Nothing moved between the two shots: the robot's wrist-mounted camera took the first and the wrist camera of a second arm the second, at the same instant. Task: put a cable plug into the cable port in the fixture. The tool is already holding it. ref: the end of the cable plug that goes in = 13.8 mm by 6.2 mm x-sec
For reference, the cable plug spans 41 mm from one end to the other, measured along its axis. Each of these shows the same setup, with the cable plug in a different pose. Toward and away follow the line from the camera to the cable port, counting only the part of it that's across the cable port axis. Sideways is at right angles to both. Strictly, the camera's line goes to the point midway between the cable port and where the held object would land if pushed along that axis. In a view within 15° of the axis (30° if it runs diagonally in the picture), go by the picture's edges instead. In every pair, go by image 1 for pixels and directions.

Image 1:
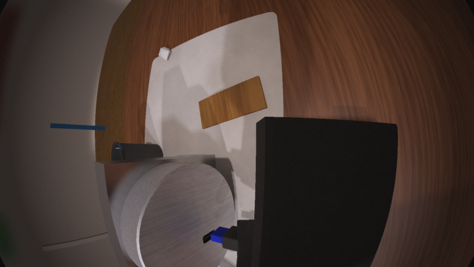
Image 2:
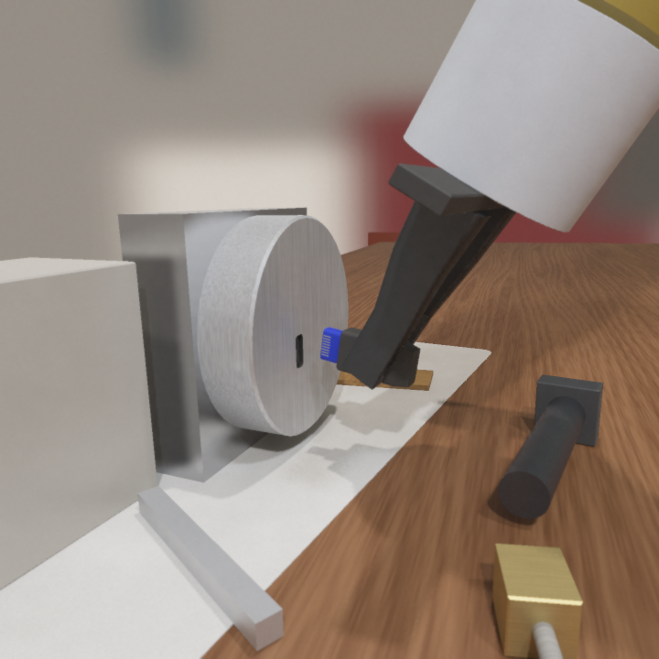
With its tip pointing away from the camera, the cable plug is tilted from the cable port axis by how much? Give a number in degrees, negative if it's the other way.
-9
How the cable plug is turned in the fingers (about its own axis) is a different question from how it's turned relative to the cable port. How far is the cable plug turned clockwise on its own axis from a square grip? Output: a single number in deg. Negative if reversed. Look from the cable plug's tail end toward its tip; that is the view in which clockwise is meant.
2
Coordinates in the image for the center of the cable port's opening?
(209, 236)
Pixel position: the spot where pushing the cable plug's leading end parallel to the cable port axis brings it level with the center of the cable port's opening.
(205, 230)
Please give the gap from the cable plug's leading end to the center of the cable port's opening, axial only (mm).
9

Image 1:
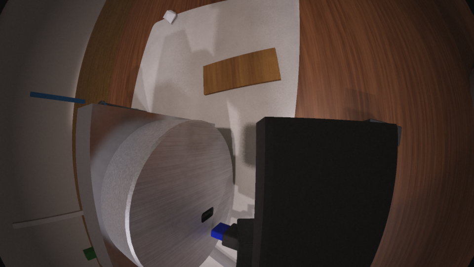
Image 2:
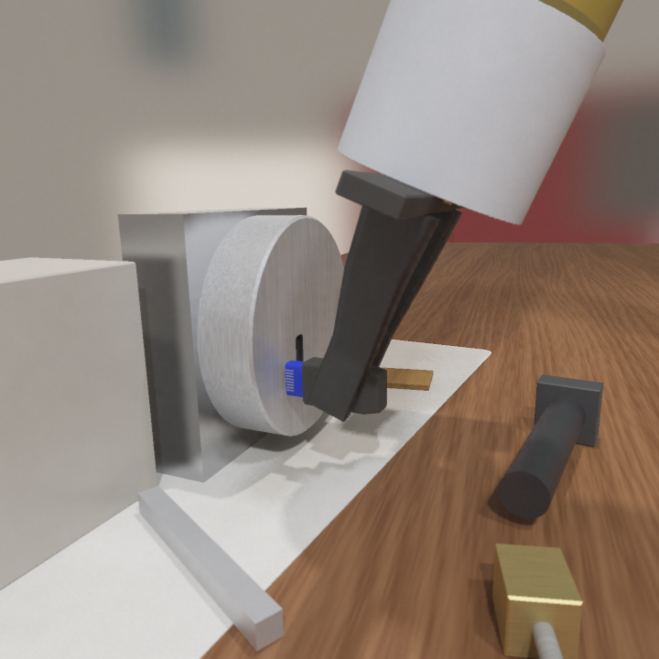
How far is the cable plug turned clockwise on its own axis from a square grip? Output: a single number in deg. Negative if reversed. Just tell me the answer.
0
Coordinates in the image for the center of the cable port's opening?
(207, 214)
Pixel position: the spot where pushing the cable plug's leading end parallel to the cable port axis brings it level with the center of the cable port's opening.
(213, 228)
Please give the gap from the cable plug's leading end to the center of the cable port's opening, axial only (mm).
2

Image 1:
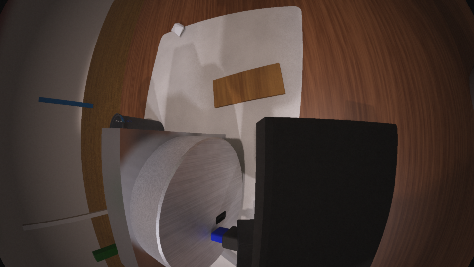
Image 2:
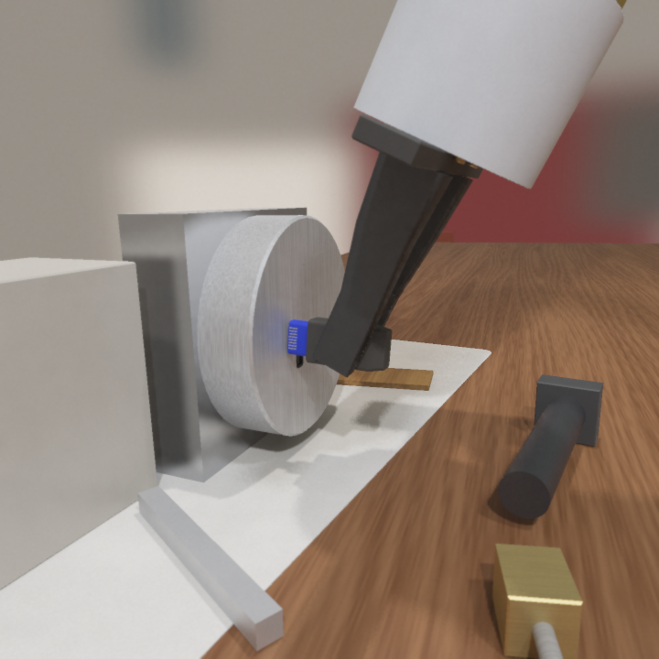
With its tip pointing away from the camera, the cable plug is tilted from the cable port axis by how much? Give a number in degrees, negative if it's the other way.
-1
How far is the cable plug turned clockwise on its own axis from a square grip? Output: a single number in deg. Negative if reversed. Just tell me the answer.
5
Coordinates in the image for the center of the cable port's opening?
(220, 217)
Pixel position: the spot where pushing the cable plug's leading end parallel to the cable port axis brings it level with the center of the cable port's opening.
(214, 233)
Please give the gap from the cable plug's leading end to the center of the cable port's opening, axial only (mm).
1
